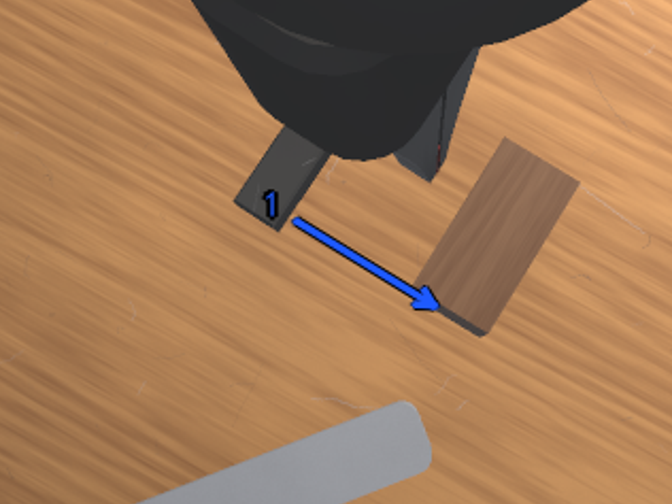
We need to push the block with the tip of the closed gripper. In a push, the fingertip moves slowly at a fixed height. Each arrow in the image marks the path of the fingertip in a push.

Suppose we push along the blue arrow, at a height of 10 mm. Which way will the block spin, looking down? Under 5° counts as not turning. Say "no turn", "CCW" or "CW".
CCW
